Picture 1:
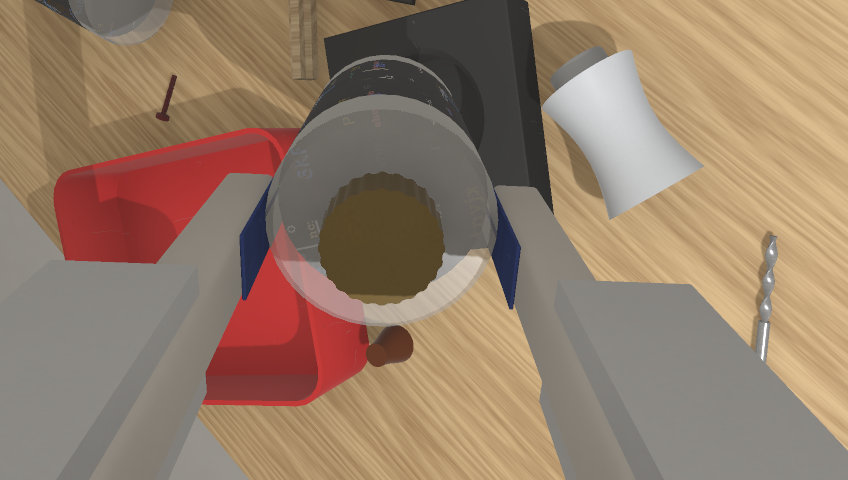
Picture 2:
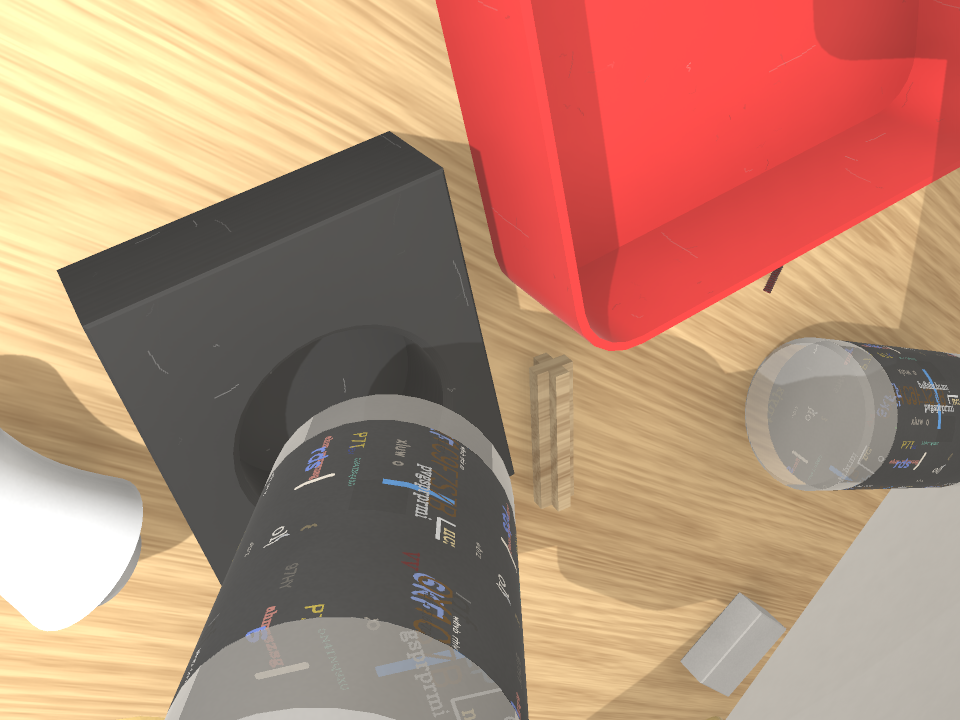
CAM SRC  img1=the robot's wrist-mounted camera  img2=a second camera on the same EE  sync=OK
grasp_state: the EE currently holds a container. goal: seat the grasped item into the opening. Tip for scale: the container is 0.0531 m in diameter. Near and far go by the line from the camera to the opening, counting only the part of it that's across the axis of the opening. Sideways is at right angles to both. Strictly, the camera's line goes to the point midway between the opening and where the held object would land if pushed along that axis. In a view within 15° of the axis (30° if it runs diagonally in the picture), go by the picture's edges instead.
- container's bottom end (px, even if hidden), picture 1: (386, 129)
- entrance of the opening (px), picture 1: (418, 120)
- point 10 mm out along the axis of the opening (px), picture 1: (407, 120)
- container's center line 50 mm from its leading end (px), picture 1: (385, 167)
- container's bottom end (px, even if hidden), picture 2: (391, 503)
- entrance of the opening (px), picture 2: (349, 431)
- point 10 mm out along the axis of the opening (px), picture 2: (366, 452)
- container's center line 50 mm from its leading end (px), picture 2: (367, 646)
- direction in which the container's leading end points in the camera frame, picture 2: [0.00, -0.35, 0.94]
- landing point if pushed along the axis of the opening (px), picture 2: (332, 424)
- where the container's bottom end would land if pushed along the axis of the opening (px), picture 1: (427, 129)
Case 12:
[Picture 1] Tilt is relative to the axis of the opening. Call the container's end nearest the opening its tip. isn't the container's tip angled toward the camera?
no
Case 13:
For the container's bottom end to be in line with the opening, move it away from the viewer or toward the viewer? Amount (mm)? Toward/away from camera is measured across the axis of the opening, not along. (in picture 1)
away, 4 mm
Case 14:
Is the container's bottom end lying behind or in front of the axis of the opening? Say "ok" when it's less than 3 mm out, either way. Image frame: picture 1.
in front
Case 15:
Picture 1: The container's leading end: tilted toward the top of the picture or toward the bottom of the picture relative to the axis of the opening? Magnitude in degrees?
up, 12°
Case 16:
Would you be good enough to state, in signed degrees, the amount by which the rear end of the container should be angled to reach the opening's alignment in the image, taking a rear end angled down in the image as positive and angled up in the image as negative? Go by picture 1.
-12°
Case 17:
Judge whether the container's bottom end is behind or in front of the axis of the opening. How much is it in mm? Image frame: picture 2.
in front, 5 mm
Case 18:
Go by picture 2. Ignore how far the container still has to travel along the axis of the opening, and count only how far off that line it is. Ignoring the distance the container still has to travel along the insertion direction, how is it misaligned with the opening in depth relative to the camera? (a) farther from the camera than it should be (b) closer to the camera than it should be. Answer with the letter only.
b
